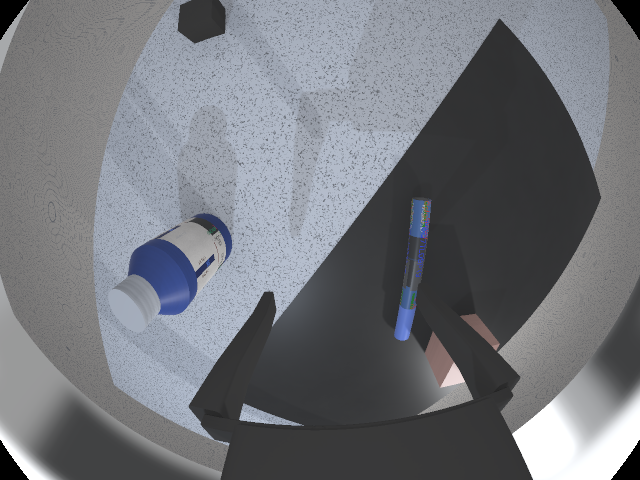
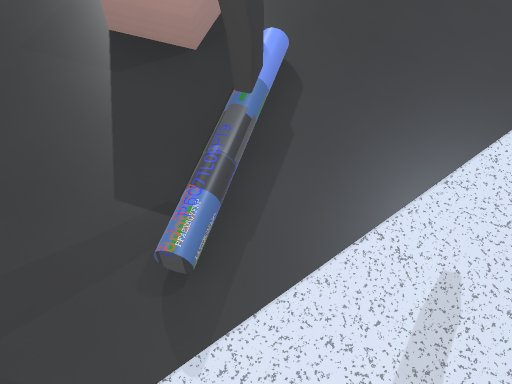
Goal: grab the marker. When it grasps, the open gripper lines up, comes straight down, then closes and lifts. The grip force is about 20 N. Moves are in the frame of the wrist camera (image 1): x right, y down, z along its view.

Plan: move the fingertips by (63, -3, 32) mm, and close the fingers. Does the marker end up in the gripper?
No

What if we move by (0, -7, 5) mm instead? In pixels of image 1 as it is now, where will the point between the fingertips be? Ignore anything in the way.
(346, 287)

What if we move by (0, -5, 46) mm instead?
(341, 280)

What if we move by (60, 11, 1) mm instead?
(427, 309)

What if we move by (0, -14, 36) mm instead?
(342, 271)
